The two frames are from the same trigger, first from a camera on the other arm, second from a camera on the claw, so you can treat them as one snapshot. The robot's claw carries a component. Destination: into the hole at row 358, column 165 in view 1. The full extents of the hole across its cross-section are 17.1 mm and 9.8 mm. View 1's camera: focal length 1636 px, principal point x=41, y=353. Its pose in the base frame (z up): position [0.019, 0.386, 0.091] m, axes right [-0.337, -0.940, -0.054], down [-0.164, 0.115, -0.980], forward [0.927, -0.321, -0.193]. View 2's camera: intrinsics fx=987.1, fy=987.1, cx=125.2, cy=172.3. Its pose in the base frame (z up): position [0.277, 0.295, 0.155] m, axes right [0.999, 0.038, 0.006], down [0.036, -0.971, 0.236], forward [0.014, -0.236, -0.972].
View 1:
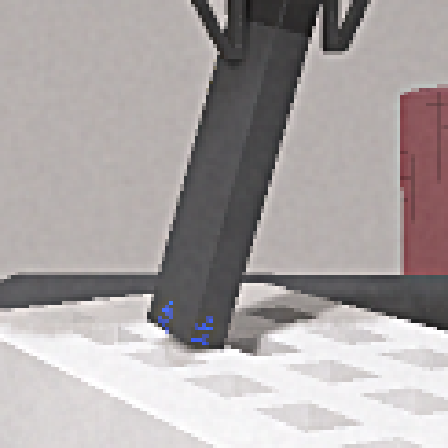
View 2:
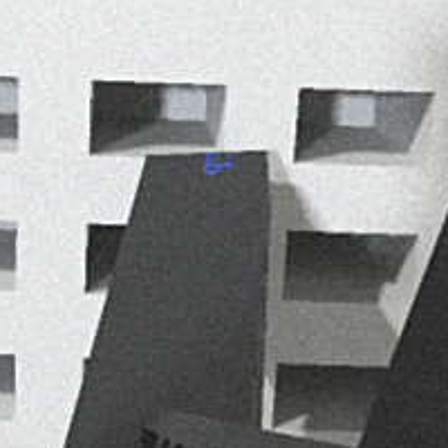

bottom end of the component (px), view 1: x=183, y=335
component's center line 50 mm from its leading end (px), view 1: x=257, y=66
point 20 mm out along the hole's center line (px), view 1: x=160, y=246
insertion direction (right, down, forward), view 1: [0.05, 0.98, 0.19]
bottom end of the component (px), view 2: x=208, y=179
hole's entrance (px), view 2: x=157, y=120
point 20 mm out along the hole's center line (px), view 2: x=164, y=155
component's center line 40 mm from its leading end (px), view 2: x=175, y=391
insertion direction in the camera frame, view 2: [-0.01, -0.24, 0.97]
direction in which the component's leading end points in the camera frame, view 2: [0.15, -0.47, 0.87]
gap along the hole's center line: 2.4 mm
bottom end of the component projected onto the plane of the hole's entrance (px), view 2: x=207, y=174
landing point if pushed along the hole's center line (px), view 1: x=184, y=347
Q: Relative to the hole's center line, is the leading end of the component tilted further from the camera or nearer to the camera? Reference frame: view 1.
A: further
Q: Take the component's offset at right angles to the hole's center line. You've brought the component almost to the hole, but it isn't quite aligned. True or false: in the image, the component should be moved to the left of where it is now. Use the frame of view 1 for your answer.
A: True
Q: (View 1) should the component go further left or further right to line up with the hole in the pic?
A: further left
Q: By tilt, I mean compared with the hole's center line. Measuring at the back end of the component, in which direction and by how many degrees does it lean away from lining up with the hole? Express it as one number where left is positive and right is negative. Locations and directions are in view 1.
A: -17°
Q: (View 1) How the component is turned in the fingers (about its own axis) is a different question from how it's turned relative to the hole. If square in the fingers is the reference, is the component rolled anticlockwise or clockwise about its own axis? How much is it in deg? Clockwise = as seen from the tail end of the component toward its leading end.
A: anticlockwise, 22 degrees
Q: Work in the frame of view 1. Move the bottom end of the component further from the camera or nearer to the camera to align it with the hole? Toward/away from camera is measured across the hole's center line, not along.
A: nearer
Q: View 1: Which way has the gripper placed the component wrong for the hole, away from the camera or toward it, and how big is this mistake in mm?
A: Away from the camera, 8.8 mm.
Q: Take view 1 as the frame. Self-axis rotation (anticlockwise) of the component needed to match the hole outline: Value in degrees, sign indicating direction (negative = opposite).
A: -8
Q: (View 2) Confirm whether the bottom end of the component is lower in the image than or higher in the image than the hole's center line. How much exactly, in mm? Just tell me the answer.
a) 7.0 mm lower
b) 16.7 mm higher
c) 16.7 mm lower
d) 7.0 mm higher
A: a
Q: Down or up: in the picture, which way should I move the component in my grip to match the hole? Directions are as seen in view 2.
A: up
